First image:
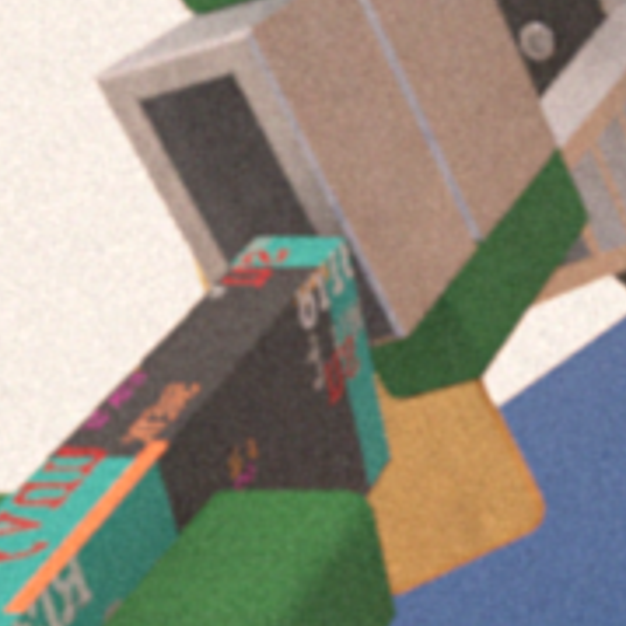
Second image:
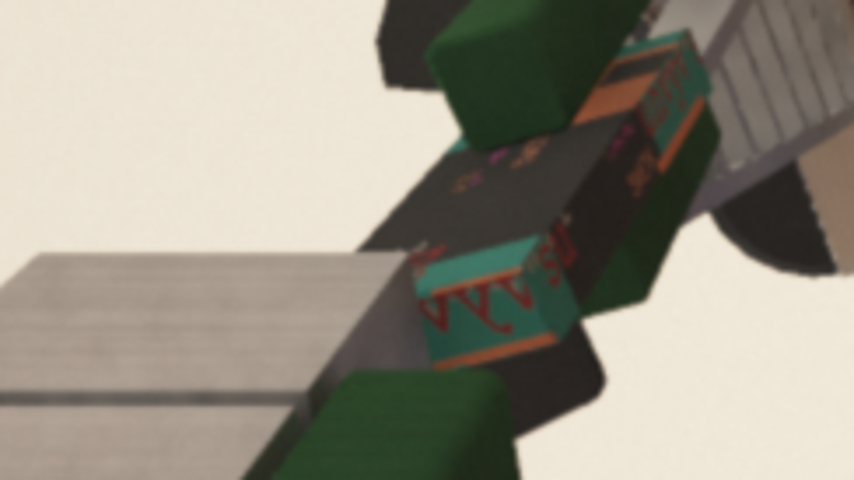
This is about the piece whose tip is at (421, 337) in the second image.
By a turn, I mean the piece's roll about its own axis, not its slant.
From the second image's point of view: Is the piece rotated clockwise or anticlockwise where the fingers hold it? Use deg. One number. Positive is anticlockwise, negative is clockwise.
0

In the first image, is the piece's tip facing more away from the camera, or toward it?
Away
